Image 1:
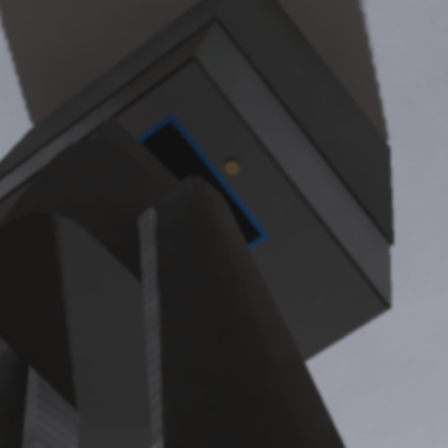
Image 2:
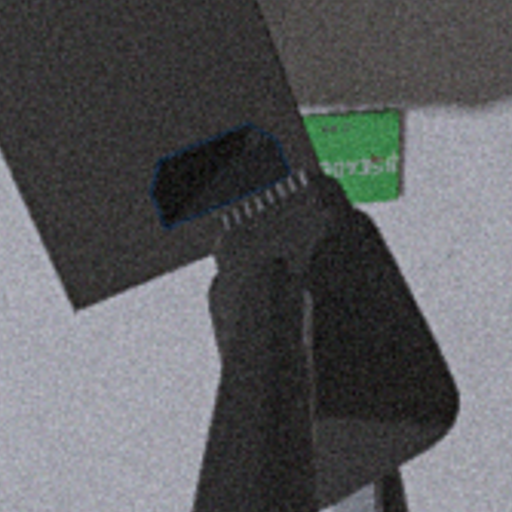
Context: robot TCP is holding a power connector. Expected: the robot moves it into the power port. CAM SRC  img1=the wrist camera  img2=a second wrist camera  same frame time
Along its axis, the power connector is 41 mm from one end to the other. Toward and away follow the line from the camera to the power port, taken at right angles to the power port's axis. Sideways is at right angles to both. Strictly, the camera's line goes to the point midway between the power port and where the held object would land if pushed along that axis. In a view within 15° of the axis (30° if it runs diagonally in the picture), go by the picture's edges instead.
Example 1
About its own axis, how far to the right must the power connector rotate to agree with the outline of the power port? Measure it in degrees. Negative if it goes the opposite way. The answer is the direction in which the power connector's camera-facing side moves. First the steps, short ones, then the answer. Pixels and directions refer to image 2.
Across its tip, its midline runs from (215, 255) to (340, 183)
Matched to the power port, that would run from (211, 247) to (344, 191)
So it's rolled about 8° to the left
=> 8
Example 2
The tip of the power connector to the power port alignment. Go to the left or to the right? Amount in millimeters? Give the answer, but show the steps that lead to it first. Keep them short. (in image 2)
Tip at (278, 219), power port at (216, 172)
Gap along the axis ≈ 17.7 mm
Pushed straight in, it lands at (257, 160)
Its miss has a component of 42.8 px to the right
Scale that way ≈ 6.17 px/mm
Offset = 42.8 / 6.17 = 6.9 mm
=> 6.9 mm left
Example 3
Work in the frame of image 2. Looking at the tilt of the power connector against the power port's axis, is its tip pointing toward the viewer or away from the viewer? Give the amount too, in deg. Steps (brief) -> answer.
If it were straight, the power connector would be seen about 32° from end-on
It's seen about 35° from end-on
Its back end leans 35 - 32 = 3° away from the viewer, so its tip points toward the viewer
=> 3° toward
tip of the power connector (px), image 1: (141, 198)
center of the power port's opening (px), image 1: (187, 198)
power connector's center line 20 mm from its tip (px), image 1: (116, 250)
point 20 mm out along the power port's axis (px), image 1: (165, 249)
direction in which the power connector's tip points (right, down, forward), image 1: [0.18, -0.20, 0.96]
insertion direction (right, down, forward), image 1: [0.21, -0.23, 0.95]
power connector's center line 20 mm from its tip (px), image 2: (309, 307)
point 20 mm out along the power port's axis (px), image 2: (234, 240)
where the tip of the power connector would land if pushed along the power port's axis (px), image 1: (163, 157)
